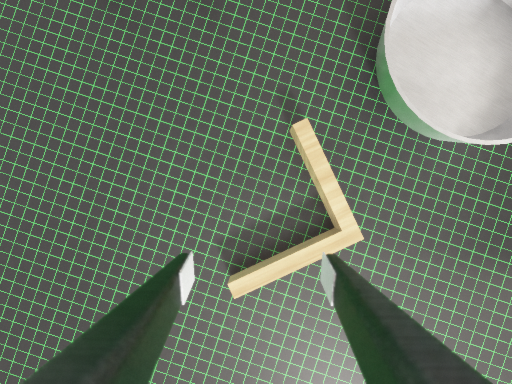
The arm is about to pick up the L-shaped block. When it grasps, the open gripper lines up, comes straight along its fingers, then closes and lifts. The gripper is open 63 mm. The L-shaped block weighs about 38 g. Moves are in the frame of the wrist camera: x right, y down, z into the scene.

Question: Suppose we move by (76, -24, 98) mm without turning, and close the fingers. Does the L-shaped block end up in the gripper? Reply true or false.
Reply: true

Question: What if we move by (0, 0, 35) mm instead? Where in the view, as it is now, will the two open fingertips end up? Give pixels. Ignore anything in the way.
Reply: (207, 248) and (306, 249)

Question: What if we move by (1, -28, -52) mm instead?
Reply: (150, 221) and (376, 222)

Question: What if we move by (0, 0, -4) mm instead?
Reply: (191, 268) and (323, 269)

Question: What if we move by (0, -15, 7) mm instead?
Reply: (197, 232) and (317, 233)

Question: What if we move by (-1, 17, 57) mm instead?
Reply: (212, 265) and (298, 265)

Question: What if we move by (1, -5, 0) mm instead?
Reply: (195, 256) and (322, 256)

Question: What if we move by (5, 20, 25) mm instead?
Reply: (213, 285) and (318, 286)

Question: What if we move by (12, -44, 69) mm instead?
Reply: (232, 183) and (313, 183)
